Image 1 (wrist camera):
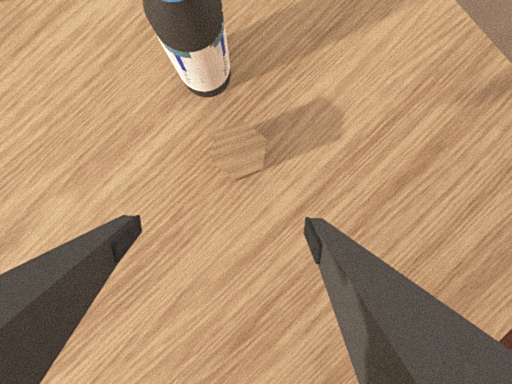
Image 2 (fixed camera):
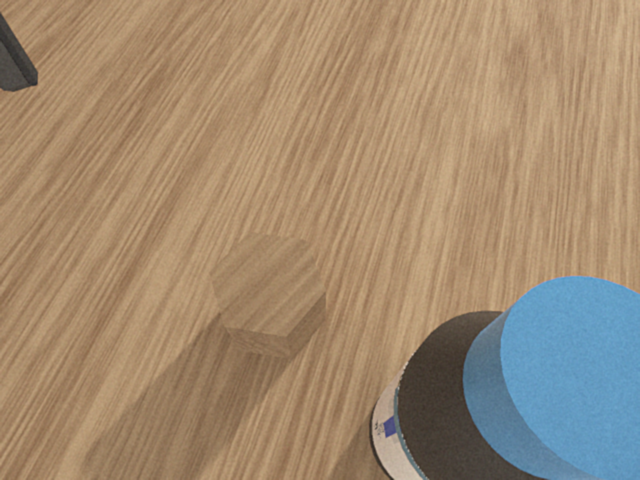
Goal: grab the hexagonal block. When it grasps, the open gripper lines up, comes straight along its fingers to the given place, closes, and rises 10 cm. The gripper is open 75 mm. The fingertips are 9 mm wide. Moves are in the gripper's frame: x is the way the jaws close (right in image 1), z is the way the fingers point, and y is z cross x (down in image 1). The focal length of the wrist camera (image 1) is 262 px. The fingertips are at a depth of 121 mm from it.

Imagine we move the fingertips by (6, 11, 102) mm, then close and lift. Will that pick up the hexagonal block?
No.

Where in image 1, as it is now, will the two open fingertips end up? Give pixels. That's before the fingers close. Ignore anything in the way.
(196, 179) and (285, 180)

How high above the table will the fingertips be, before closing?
9 mm

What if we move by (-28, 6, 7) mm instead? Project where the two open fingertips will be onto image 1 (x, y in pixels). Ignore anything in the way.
(90, 226) and (245, 228)

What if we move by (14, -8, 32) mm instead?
(185, 185) and (318, 187)

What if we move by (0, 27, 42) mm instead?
(171, 230) and (287, 232)

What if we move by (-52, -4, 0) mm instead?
(20, 214) and (190, 216)

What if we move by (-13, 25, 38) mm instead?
(147, 230) and (267, 231)

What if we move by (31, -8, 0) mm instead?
(208, 207) and (371, 210)

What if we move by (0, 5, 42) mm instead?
(168, 198) and (289, 200)
